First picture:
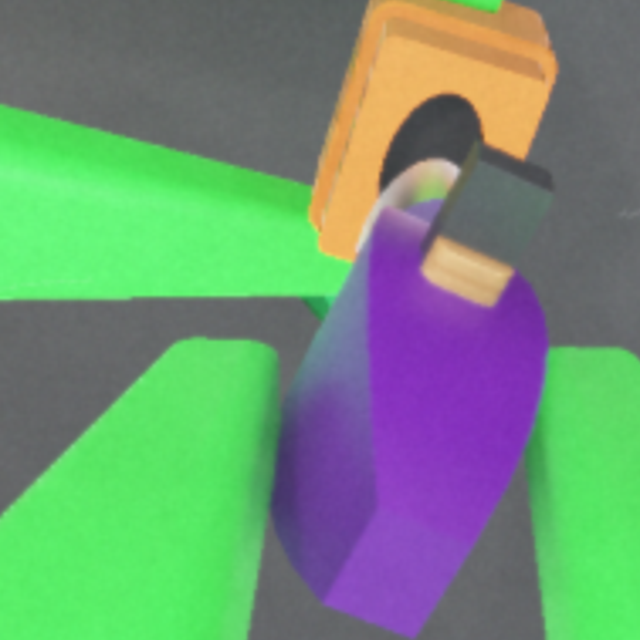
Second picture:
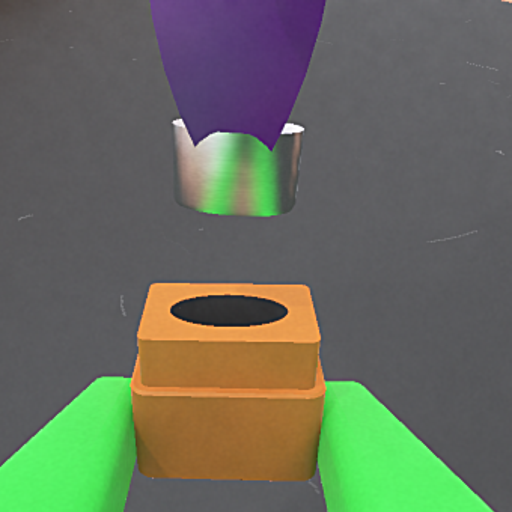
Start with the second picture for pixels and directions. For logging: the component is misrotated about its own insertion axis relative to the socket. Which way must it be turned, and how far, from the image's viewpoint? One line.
counterclockwise 7.4 degrees
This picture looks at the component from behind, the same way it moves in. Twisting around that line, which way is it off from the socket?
Clockwise.
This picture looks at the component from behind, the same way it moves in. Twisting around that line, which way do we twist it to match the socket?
Counterclockwise.
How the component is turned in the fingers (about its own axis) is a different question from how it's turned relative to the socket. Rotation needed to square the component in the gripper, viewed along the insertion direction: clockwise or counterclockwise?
Counterclockwise
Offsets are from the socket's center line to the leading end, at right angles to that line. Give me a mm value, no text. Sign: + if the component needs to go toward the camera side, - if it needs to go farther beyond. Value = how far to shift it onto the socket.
-2
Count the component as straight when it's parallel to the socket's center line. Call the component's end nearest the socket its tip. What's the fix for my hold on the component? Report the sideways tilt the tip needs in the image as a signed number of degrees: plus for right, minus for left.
1.7°
